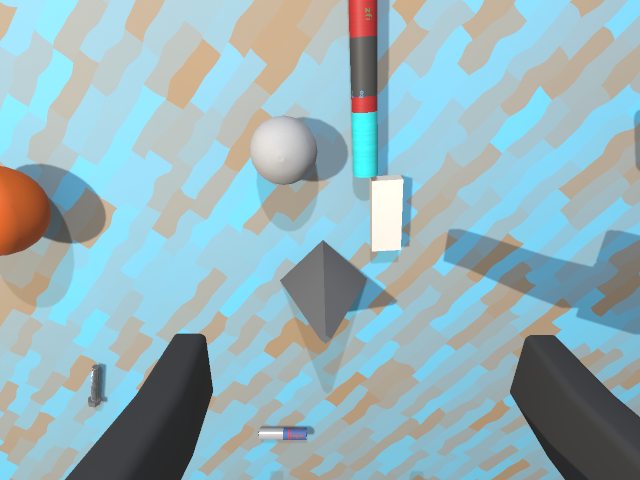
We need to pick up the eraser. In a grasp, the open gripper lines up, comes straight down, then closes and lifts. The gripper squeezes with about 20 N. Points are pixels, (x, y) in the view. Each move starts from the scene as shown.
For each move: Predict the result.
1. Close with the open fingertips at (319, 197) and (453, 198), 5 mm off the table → It's held firmly, and lifts cleanly.
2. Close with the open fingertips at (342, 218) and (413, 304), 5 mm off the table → A finger catches its edge, and pushes it aside.
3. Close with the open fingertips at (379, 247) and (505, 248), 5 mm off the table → A finger hits the eraser on the way in.
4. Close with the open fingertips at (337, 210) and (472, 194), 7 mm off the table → It's held firmly, and lifts cleanly.
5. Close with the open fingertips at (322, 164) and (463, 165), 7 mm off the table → A finger hits the ball on the way in.
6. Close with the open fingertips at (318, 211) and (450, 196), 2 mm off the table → It's held firmly, and lifts cleanly.
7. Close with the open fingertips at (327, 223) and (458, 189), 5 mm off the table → It's held firmly, and lifts cleanly.
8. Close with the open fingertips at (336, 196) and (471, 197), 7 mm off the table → It's held firmly, and lifts cleanly.
